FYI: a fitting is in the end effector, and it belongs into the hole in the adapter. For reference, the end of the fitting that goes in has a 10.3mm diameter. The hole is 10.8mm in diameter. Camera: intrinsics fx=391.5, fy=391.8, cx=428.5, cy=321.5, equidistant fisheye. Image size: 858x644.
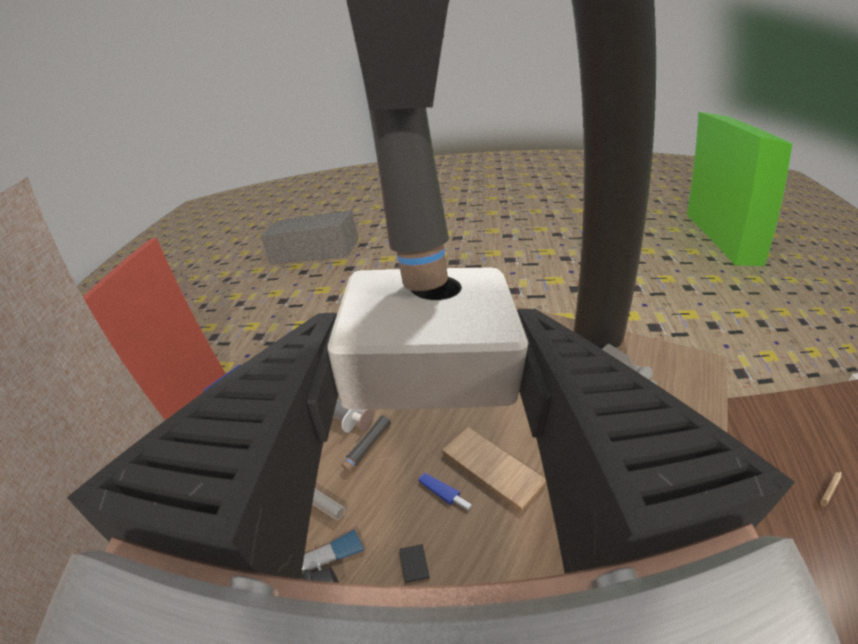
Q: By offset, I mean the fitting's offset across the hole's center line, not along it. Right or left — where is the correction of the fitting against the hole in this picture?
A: Right
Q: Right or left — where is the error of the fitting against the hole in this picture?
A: Left
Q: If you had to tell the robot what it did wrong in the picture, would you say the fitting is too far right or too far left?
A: I'd say it's too far left.
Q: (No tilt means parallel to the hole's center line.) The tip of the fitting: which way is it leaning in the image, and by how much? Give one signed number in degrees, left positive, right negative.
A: -7°
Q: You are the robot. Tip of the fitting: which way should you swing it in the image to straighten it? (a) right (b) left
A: b
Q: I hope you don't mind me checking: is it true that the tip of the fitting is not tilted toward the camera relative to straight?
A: No
